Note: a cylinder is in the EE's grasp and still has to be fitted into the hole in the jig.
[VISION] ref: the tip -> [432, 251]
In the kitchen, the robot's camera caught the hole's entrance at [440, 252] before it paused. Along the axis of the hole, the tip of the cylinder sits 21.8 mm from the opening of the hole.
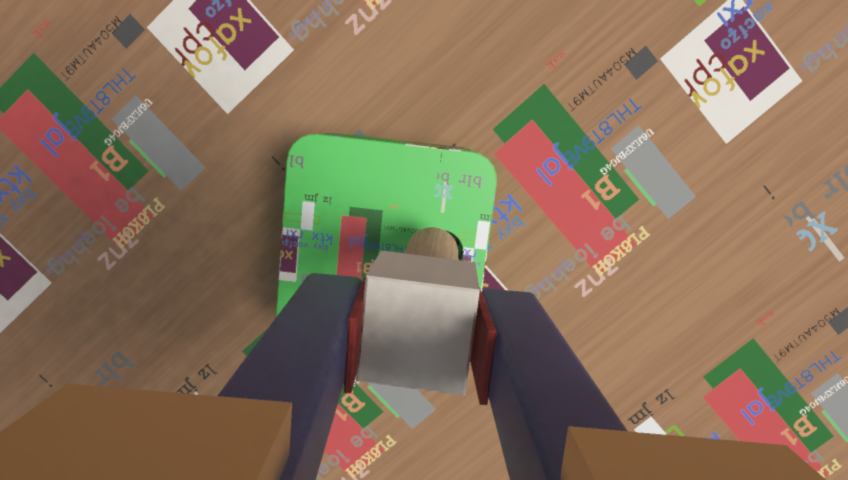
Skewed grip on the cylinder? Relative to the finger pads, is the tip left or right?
Right
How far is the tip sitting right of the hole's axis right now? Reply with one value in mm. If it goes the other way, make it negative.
-4
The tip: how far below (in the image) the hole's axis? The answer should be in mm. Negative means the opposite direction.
-5
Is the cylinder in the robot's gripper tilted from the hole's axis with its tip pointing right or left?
Right
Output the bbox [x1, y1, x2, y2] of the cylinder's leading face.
[412, 231, 452, 270]
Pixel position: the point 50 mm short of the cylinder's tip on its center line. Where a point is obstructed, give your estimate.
[424, 291]
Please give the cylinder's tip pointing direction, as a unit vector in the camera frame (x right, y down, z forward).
[0.06, -0.18, 0.98]
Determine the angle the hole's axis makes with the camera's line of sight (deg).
13°
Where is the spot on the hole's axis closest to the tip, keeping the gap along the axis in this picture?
[442, 266]
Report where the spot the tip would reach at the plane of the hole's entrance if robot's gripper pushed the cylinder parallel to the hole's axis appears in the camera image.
[431, 239]
